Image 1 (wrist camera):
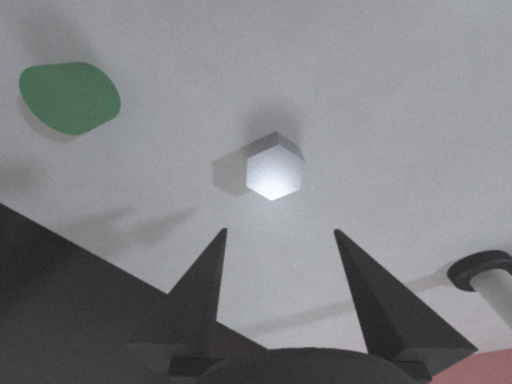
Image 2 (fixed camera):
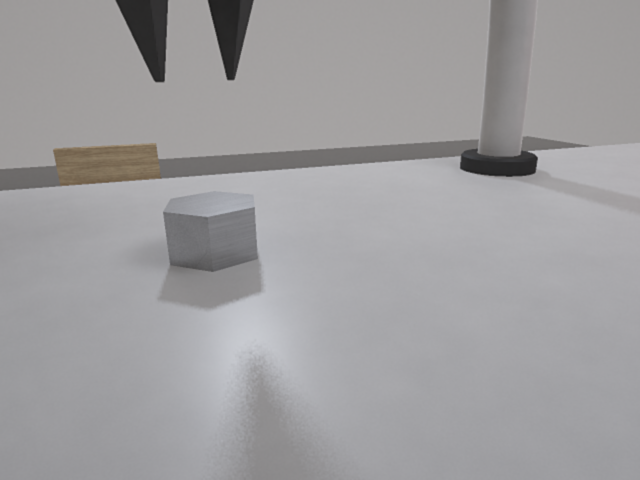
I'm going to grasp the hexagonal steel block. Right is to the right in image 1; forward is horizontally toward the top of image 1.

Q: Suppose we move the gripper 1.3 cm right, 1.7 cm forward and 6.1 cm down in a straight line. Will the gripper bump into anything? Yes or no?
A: No
